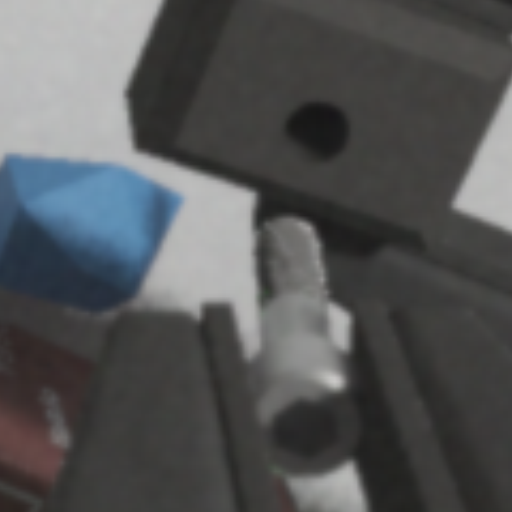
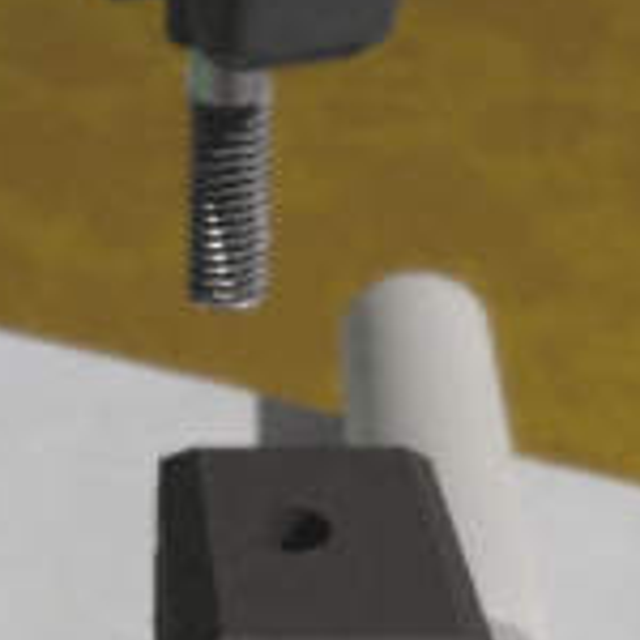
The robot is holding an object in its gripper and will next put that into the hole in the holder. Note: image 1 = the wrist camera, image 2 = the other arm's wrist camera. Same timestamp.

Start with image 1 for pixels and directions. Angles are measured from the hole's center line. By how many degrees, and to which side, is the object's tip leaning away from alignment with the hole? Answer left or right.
4 degrees, right
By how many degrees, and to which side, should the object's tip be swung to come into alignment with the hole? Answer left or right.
4 degrees, left
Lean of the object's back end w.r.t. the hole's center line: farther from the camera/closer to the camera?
Closer
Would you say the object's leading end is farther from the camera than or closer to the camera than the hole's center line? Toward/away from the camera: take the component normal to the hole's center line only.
Farther
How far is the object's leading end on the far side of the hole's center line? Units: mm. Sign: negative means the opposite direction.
+1
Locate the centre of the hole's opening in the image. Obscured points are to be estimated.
[316, 132]
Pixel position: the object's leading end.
[285, 247]
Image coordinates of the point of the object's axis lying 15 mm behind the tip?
[295, 340]
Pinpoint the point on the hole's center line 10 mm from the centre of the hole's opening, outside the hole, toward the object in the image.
[336, 181]
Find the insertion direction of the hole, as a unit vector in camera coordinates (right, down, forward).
[-0.01, -0.31, 0.95]
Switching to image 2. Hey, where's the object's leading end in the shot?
[225, 296]
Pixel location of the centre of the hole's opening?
[289, 528]
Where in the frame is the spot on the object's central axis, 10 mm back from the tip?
[228, 138]
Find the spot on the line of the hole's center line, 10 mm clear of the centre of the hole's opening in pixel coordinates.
[299, 390]
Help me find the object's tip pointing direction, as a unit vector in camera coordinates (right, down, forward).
[0.02, 0.92, 0.40]
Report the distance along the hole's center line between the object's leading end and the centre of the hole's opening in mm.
15 mm
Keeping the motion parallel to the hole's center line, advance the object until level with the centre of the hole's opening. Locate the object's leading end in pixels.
[215, 503]
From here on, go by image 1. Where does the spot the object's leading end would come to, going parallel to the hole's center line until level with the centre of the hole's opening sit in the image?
[261, 167]
